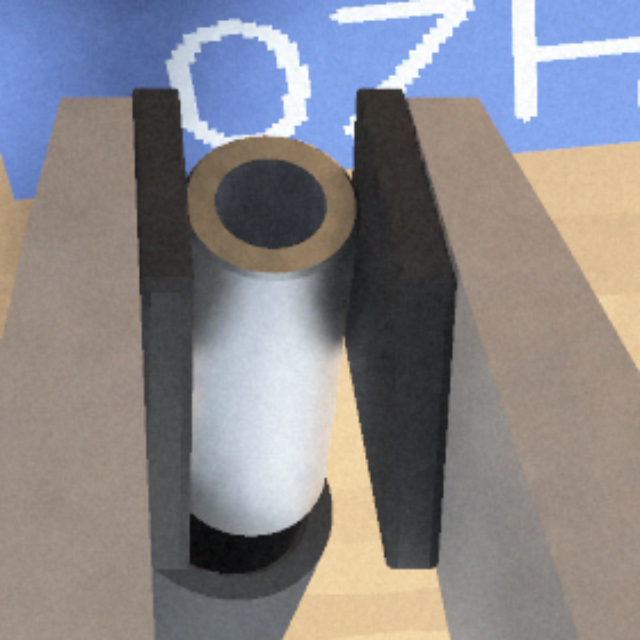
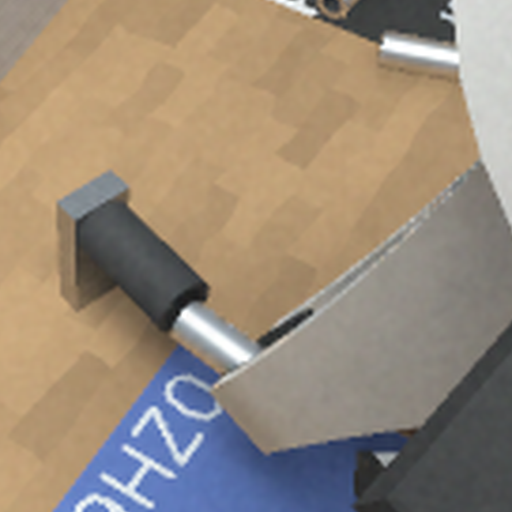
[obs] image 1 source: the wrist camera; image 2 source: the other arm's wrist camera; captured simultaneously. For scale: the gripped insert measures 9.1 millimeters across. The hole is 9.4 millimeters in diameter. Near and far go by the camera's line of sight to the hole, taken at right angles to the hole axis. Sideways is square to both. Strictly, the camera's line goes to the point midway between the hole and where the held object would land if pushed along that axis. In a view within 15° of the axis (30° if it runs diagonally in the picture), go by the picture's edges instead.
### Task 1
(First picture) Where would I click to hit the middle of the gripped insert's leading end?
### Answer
(247, 464)
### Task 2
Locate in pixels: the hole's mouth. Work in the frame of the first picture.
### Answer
(223, 496)
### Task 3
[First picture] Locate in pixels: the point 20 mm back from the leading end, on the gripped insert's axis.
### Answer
(265, 260)
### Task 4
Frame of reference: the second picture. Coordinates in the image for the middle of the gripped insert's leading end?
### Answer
(186, 319)
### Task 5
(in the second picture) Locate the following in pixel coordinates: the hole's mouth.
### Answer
(184, 307)
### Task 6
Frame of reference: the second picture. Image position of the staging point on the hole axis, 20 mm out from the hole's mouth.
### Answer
(255, 377)
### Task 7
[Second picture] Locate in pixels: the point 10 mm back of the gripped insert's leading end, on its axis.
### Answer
(226, 349)
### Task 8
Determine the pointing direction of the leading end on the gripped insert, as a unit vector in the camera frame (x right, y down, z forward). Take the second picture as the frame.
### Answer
[-0.72, -0.56, 0.40]
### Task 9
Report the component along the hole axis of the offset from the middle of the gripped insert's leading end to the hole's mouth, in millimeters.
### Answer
2 mm
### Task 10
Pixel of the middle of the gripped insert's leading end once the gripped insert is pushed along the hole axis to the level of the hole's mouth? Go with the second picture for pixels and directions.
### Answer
(180, 313)
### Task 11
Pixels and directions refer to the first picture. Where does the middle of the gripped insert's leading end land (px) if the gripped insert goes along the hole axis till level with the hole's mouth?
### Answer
(241, 479)
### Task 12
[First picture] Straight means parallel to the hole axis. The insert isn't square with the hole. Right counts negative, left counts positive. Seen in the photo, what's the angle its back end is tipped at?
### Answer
9°
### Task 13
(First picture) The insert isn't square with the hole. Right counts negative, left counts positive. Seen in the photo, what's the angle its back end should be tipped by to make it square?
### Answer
-9°
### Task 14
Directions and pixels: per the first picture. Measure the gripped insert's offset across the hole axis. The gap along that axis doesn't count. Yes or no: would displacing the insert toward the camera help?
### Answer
Yes
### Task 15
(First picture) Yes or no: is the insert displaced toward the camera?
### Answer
No
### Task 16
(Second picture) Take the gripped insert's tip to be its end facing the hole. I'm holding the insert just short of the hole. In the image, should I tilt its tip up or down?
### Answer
Up
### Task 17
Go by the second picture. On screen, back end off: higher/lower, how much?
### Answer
Higher, 8°
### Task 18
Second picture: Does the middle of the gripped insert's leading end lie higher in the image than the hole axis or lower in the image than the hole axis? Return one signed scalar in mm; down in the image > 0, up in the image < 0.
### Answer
1
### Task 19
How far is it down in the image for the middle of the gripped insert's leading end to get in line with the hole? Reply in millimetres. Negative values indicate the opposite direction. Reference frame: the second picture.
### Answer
-1
